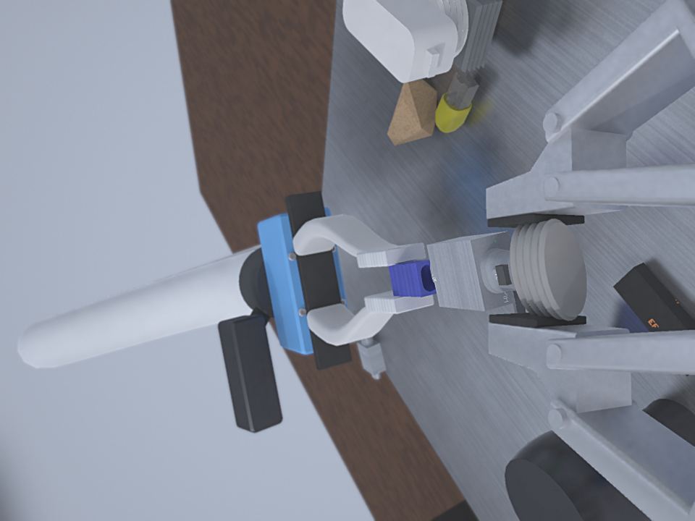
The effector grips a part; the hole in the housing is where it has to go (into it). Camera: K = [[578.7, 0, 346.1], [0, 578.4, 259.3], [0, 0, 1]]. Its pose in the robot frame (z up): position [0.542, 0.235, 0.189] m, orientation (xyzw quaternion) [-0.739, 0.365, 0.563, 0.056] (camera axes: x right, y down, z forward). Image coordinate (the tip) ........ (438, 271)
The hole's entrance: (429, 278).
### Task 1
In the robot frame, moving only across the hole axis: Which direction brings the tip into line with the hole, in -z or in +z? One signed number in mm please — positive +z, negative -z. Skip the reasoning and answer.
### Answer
-10
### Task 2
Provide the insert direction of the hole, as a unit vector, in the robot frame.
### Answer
[-0.79, 0.61, 0.03]
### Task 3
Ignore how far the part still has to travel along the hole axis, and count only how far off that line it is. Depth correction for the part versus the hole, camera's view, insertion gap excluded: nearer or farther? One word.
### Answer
farther
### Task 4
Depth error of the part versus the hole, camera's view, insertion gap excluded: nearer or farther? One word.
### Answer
nearer
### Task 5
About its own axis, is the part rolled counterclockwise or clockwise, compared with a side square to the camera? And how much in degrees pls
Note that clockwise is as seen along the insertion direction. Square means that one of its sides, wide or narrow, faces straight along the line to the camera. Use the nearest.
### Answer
counterclockwise, 12 degrees
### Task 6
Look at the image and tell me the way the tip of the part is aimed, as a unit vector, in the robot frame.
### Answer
[-0.80, 0.60, -0.04]
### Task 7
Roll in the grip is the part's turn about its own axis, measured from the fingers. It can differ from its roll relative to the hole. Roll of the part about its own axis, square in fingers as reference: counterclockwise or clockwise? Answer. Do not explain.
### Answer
counterclockwise
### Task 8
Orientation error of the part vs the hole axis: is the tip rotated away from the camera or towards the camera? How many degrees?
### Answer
away, 4 degrees
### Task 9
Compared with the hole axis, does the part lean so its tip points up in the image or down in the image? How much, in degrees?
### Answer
up, 1 degree
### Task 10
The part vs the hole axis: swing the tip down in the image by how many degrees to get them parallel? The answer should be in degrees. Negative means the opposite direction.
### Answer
1
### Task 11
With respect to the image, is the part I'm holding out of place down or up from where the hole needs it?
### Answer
up
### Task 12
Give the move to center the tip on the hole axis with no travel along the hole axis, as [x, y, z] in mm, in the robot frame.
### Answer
[-3.8, -4.4, -10.2]
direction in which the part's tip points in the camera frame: [-0.33, 0.03, 0.94]
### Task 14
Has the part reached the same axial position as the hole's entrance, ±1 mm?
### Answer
no
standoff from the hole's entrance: 25 mm
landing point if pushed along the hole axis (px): (403, 273)
